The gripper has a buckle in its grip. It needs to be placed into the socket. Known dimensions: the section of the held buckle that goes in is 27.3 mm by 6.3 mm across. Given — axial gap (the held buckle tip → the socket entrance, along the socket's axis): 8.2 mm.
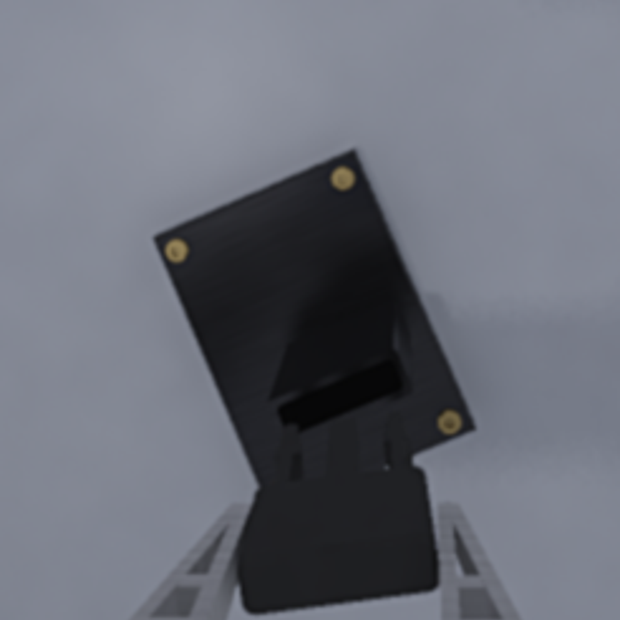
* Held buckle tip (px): x=344, y=432
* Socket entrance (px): x=339, y=397
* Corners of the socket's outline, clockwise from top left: x=274, y=406, x=391, y=357, x=405, y=388, x=288, y=438
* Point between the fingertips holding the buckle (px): x=344, y=515
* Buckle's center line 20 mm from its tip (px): x=342, y=483
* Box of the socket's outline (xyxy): [274, 357, 405, 438]
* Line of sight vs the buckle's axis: 25°
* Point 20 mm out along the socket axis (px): x=333, y=443
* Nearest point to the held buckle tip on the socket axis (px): x=337, y=415
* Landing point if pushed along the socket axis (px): x=346, y=414

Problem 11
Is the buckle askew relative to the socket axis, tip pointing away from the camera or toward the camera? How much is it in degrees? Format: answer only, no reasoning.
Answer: Away, 1°

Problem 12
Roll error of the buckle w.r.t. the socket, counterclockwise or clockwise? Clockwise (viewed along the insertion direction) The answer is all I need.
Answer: Clockwise

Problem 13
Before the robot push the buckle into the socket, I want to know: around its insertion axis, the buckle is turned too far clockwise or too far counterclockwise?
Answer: Too far clockwise

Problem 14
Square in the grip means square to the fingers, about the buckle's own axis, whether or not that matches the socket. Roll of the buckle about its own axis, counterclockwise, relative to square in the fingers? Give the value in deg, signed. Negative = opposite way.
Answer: +5

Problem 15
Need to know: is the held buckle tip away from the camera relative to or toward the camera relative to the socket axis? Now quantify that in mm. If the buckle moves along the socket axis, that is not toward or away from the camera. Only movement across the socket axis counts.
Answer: Away, 3.4 mm

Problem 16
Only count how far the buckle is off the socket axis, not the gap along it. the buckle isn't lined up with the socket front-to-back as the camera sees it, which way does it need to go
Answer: forward, toward the camera

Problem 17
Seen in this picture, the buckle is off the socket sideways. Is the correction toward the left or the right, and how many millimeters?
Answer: Toward the left, 2.0 mm

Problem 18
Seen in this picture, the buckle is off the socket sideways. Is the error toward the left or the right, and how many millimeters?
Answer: Toward the right, 2.0 mm

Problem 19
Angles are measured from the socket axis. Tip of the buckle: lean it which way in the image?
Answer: Right
